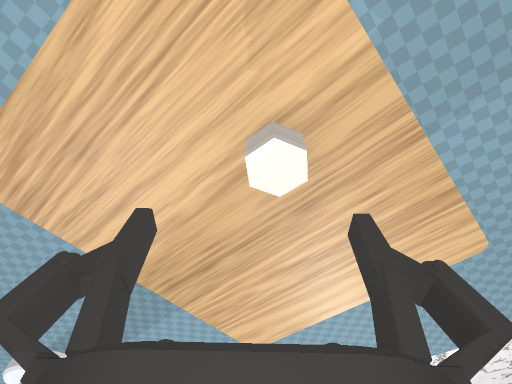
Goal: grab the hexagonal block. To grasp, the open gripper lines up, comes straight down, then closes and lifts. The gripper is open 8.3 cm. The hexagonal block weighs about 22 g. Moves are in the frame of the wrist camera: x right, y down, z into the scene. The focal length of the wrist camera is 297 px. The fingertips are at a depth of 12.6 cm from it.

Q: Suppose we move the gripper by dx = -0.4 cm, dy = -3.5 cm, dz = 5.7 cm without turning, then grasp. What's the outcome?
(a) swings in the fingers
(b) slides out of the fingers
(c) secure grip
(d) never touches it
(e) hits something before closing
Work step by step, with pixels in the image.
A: Open fingertips: (180, 154) and (314, 158)
Their height above the table: 1.0 cm
Way in: clear.
The fingers overlap it by 1.3 cm from their tips.
Width at the pads: 3.4 cm
Once gripped, the pads press on it head-on.
Weight: about 22 g
Center of mass: (276, 159), 0.1 cm horizontally from the middle of where it's gripped
The pads can hold that.
Answer: c

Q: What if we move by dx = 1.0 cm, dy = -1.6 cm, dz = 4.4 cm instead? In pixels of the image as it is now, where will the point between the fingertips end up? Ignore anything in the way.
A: (270, 186)

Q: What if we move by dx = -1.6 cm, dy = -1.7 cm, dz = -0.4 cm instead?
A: (214, 182)
